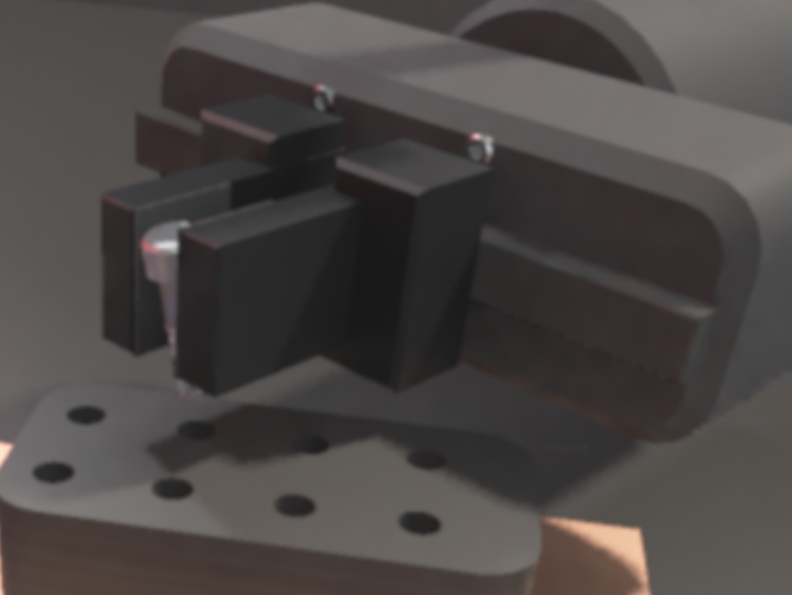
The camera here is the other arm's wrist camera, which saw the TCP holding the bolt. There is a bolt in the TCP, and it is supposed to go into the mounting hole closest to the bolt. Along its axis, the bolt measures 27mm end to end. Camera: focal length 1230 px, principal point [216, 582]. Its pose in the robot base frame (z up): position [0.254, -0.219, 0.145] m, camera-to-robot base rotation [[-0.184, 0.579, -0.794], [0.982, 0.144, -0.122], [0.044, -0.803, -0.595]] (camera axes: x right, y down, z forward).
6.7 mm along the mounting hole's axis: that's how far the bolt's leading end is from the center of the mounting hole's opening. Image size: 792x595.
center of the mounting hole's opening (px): [196, 429]
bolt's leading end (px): [194, 388]
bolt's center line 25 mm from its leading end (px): [173, 248]
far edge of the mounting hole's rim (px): [197, 420]
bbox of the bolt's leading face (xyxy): [177, 379, 212, 398]
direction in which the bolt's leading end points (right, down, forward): [0.11, 0.74, 0.67]
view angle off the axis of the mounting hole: 61°
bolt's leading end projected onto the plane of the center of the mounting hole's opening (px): [193, 424]

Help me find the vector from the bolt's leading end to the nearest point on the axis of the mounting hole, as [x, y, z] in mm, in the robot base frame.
[1.5, 0.9, 0.0]

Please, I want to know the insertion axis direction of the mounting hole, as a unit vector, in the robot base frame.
[0.00, 0.00, -1.00]

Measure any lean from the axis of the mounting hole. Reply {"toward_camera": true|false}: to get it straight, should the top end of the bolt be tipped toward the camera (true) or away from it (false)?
{"toward_camera": false}

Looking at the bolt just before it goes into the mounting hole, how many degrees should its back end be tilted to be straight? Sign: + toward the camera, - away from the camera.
-6°
